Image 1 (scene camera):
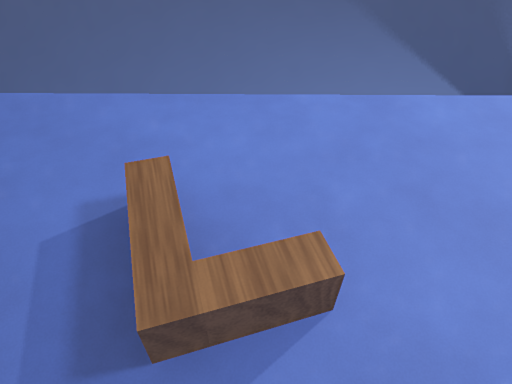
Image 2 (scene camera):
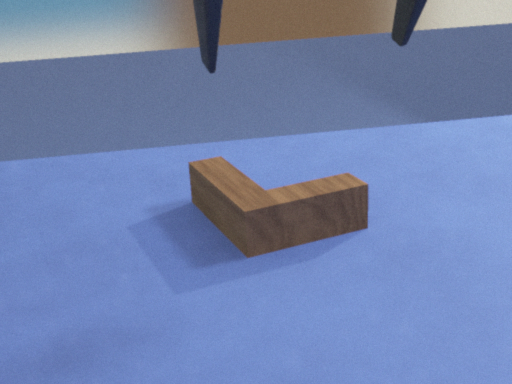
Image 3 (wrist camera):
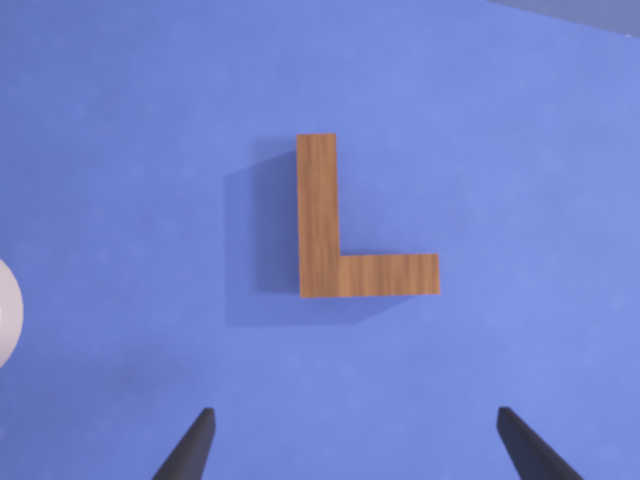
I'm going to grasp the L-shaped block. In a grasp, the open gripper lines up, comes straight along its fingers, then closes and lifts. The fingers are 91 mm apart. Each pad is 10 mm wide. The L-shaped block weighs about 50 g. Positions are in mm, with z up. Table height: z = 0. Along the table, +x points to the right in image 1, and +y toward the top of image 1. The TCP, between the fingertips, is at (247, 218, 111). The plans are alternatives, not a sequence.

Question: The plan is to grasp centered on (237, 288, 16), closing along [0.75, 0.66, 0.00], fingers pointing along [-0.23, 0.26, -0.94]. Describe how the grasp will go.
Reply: It's held firmly, and lifts cleanly.

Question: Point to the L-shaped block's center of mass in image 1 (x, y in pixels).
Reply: (198, 258)

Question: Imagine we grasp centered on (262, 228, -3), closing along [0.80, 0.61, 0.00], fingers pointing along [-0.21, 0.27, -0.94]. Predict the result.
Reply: A finger hits the table on the way in.

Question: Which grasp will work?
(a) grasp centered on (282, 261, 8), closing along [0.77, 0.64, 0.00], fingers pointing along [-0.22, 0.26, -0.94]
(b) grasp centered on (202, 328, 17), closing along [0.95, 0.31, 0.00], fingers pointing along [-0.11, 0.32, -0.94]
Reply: (b)

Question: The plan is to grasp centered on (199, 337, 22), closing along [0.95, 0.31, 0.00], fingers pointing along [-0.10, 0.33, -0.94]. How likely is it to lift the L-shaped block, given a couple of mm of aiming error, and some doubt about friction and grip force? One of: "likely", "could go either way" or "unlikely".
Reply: could go either way

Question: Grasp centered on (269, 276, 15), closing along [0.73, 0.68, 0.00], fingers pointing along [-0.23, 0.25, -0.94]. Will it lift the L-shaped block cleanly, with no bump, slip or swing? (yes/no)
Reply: no

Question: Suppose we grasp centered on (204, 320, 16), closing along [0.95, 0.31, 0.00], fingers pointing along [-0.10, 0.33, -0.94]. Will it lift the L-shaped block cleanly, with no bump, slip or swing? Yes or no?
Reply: Yes
